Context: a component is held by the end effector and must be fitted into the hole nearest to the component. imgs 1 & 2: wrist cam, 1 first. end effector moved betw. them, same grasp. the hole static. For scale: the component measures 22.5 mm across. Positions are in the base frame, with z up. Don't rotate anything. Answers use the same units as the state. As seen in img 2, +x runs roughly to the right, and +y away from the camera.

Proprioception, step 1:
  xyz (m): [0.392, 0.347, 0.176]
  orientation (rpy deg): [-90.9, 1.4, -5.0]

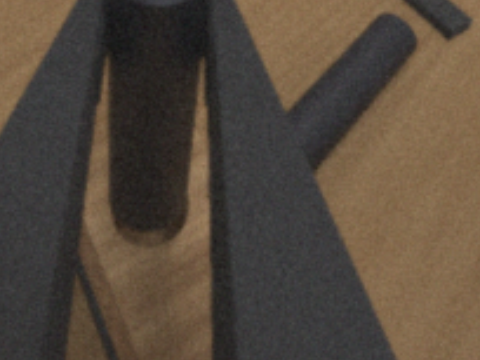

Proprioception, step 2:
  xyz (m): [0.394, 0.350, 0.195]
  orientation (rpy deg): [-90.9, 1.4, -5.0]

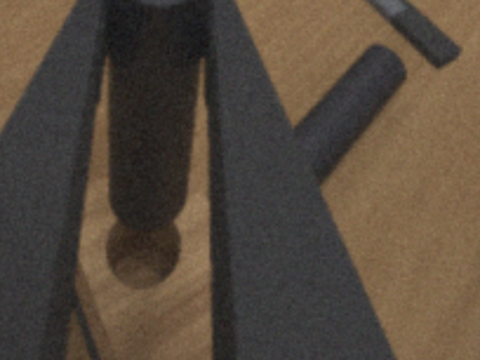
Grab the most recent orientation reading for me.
[-90.9, 1.4, -5.0]
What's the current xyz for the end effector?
[0.394, 0.350, 0.195]
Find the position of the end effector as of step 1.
[0.392, 0.347, 0.176]
